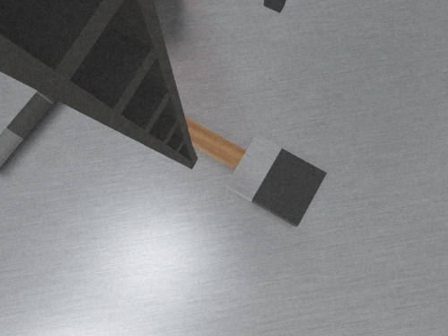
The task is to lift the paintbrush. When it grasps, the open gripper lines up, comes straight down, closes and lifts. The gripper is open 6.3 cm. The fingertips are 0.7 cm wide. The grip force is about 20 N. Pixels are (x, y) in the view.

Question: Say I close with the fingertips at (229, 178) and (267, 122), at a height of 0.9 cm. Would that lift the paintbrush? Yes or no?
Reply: No
